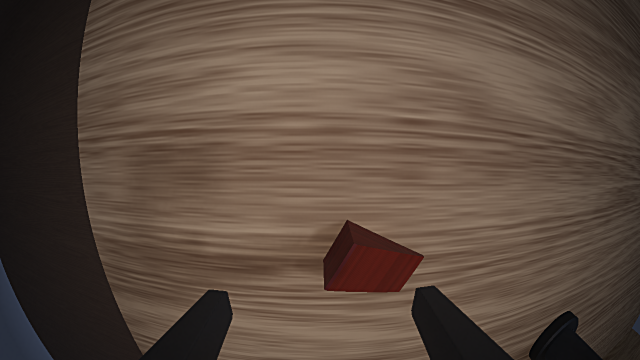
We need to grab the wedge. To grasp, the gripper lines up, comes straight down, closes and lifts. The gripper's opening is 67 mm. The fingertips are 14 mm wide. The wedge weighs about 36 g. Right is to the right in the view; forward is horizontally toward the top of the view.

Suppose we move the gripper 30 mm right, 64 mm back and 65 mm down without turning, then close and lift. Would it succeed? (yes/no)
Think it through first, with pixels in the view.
Open fingertips: (315, 315) and (408, 309)
Their height above the table: 14 mm
Way in: clear.
Between the pads: nothing. They close 13 mm to the side of it.
Answer: no

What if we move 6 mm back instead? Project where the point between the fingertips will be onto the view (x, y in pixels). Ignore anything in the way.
(321, 317)

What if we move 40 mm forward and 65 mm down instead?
(320, 164)
